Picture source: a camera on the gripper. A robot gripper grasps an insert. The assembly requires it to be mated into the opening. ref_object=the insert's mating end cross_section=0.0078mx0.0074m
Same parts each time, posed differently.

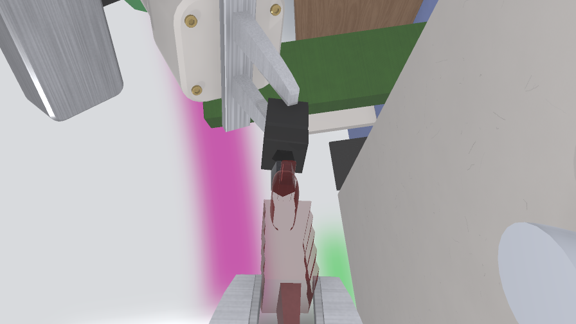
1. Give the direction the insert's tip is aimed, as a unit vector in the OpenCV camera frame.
[-0.03, -0.68, 0.74]

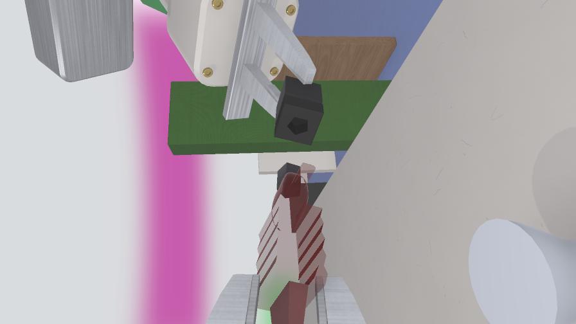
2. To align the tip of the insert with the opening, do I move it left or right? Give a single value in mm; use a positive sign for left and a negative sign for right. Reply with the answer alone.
-2.8
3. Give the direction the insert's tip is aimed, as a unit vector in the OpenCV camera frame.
[0.02, -0.65, 0.76]

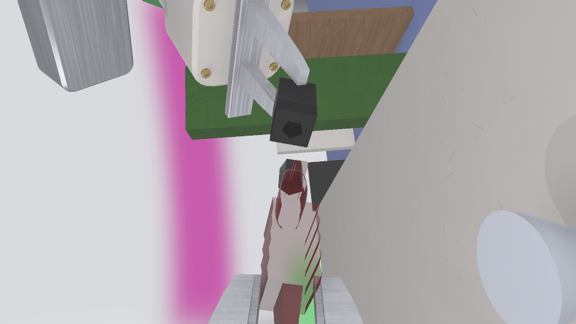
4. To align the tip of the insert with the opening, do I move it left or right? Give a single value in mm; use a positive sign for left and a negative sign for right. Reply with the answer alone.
0.3
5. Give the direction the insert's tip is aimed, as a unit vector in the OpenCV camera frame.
[0.04, -0.69, 0.72]

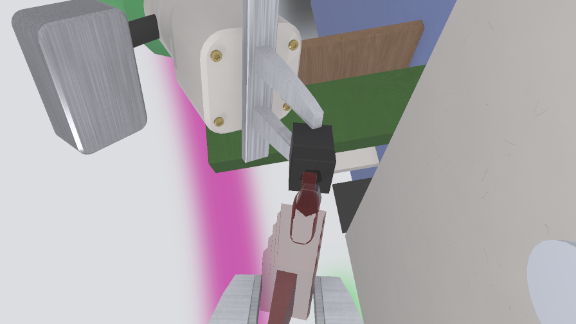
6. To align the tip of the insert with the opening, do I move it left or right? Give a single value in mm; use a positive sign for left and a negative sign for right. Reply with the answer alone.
-0.4
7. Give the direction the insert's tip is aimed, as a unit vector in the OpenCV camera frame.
[0.19, -0.47, 0.86]

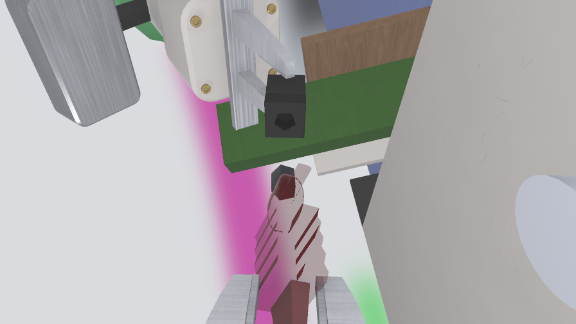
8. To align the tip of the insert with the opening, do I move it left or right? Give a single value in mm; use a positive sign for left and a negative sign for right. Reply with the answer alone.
0.3
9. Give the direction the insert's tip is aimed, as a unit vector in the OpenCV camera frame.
[-0.04, -0.64, 0.77]

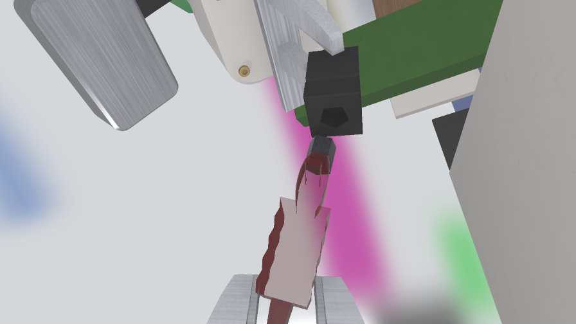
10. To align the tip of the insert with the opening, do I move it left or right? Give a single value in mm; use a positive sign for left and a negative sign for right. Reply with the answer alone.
-2.6
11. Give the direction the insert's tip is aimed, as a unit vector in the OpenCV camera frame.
[0.26, -0.89, 0.38]

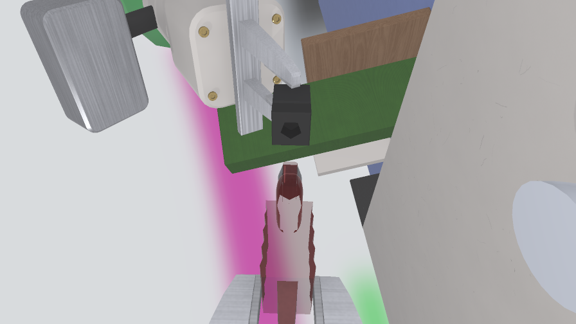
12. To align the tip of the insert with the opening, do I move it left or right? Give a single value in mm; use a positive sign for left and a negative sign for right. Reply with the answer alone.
0.0
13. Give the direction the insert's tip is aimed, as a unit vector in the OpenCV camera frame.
[0.02, -0.65, 0.76]

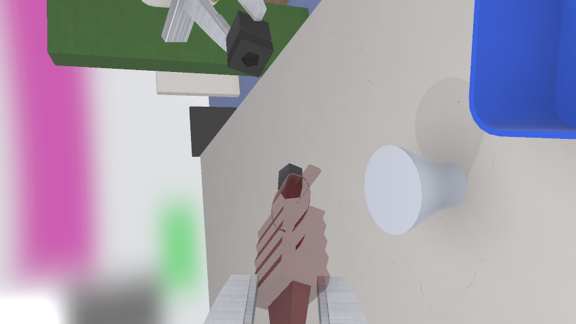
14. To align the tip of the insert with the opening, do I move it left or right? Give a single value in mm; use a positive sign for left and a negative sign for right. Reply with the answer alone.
8.8
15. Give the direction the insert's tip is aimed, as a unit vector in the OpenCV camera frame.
[0.02, -0.65, 0.76]
